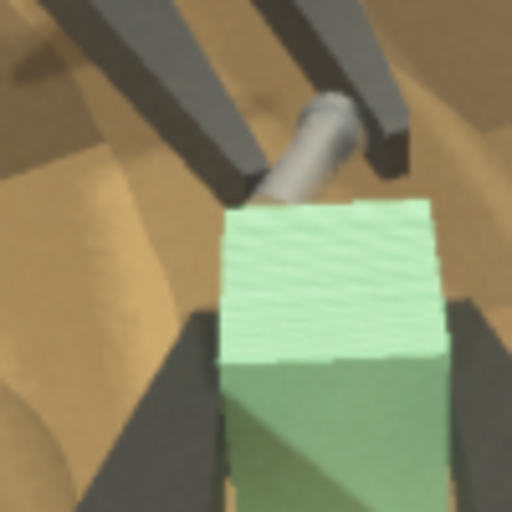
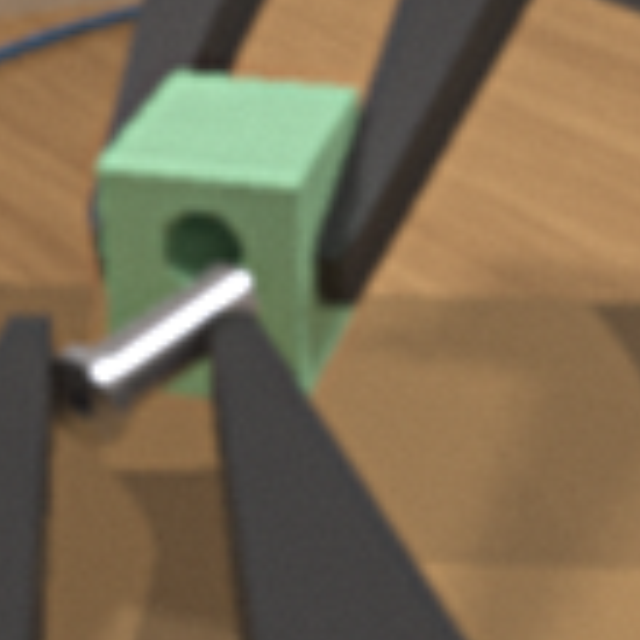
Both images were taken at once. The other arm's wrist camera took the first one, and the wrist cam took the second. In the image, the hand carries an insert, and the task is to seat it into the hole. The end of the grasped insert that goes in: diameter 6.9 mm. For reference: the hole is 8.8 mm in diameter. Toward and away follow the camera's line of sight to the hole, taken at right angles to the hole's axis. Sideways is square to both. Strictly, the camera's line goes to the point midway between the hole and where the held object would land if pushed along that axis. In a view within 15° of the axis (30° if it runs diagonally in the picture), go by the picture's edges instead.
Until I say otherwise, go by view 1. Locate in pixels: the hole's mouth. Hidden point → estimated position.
(326, 266)
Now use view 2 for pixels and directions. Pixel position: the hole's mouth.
(201, 250)
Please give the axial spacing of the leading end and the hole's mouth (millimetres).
9.2 mm
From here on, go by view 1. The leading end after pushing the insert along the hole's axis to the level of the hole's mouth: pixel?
(271, 269)
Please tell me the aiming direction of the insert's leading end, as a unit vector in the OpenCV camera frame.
[-0.35, 0.51, -0.79]
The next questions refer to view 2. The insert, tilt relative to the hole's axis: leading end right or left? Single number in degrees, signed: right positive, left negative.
17.1
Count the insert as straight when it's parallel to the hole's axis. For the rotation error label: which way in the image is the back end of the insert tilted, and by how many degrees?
Left, 17.1°
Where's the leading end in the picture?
(231, 298)
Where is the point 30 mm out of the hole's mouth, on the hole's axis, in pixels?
(98, 400)
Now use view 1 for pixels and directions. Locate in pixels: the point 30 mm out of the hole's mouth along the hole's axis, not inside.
(319, 121)
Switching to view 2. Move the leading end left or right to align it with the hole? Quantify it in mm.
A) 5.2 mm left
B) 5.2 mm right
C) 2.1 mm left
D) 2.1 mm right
A
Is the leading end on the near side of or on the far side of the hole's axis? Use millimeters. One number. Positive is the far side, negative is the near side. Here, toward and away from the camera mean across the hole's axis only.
-3.1
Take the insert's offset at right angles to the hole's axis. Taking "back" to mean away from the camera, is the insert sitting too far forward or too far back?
too far forward
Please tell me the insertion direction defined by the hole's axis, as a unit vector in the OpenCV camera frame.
[0.34, -0.40, 0.85]
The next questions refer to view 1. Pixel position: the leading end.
(271, 220)
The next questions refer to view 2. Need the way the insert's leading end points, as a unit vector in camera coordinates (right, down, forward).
[0.66, -0.37, 0.66]
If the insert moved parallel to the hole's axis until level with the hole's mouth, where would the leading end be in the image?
(257, 256)
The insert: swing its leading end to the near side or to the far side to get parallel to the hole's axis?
Far side
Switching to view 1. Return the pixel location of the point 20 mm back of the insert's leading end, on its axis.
(330, 134)
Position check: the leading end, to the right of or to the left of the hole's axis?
Left
